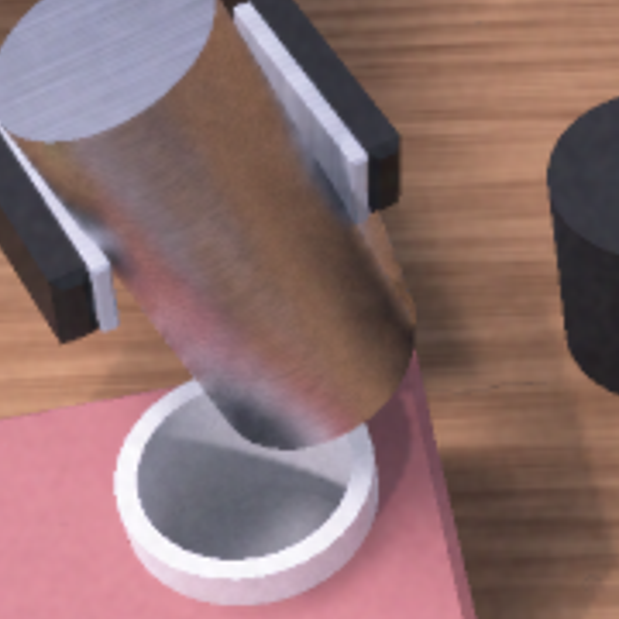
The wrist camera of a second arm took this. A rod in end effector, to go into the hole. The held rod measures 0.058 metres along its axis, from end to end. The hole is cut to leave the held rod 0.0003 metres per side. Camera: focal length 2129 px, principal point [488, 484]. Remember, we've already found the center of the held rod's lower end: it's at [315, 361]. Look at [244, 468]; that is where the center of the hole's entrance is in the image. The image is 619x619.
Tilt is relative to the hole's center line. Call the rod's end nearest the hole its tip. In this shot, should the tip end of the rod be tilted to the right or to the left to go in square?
It should be tilted to the left.
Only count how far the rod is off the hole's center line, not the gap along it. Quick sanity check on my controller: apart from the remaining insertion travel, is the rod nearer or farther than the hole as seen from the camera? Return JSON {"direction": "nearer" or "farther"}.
{"direction": "farther"}
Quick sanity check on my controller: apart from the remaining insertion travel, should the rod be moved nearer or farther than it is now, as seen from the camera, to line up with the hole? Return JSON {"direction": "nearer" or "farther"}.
{"direction": "nearer"}
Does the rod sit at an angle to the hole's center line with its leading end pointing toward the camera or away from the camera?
Toward
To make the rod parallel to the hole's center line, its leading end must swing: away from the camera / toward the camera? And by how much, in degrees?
5° away
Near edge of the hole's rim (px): [262, 557]
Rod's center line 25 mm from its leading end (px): [231, 238]
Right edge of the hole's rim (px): [350, 445]
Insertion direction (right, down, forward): [0.05, 0.57, 0.82]
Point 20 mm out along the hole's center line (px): [219, 373]
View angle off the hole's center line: 36°
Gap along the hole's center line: 6.5 mm
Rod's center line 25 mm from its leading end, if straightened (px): [290, 232]
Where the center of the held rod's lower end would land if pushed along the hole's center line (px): [321, 392]
